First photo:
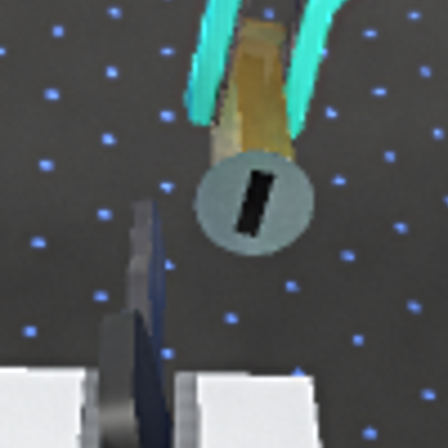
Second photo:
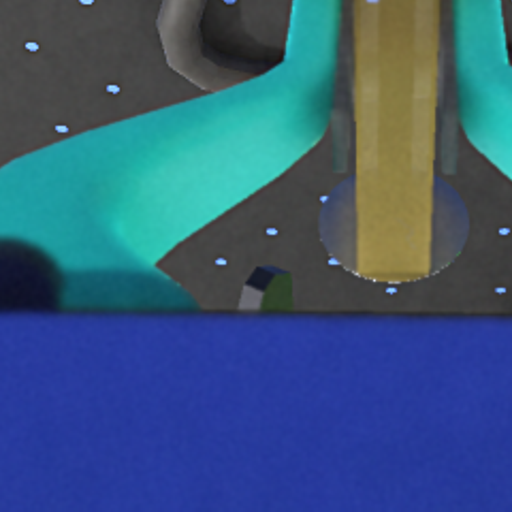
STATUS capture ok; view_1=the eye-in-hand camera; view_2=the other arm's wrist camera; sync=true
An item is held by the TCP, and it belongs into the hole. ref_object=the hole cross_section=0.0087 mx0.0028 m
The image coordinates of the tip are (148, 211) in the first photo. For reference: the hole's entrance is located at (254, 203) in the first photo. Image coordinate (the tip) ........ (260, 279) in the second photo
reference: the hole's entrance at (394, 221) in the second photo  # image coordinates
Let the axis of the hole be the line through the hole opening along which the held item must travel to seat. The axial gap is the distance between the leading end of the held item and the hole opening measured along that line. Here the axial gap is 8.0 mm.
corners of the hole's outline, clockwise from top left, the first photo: (252, 169), (275, 173), (256, 237), (233, 232)
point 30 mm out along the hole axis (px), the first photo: (265, 342)
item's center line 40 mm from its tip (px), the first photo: (142, 418)
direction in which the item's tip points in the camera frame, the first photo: [0.00, -0.56, 0.83]
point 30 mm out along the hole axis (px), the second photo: (391, 409)
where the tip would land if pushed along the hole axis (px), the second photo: (255, 223)
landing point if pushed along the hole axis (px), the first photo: (149, 178)

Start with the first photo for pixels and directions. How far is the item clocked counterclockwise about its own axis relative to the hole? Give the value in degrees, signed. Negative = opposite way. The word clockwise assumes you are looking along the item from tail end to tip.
25.1

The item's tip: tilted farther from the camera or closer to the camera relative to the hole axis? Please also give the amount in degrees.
0.0°

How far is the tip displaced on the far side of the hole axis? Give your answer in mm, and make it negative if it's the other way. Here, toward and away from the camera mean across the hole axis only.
-4

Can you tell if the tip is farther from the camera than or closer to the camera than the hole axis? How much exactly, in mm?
closer, 4 mm
